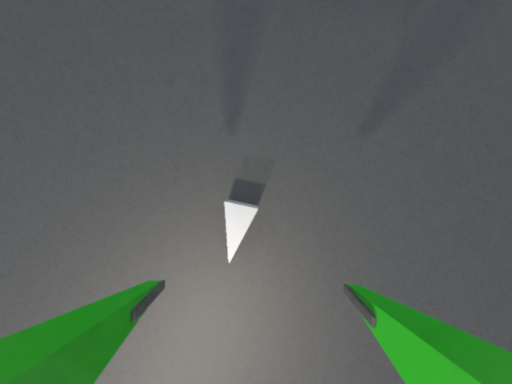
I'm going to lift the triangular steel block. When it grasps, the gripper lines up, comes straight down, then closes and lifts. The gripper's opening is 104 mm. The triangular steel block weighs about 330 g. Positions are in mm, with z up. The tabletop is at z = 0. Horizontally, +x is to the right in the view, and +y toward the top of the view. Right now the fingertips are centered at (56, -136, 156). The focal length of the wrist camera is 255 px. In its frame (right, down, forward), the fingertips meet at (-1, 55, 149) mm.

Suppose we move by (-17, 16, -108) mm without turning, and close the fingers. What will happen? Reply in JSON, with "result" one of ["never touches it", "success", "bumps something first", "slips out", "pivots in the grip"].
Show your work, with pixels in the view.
Open fingertips: (186, 227) and (289, 229)
Their height above the table: 48 mm
Way in: clear.
Between the pads: nothing. They close 9 mm short of it.
Answer: {"result": "never touches it"}

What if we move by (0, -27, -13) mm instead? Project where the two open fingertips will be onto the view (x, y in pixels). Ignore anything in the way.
(172, 318) and (335, 322)

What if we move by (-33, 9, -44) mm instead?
(141, 249) and (279, 252)
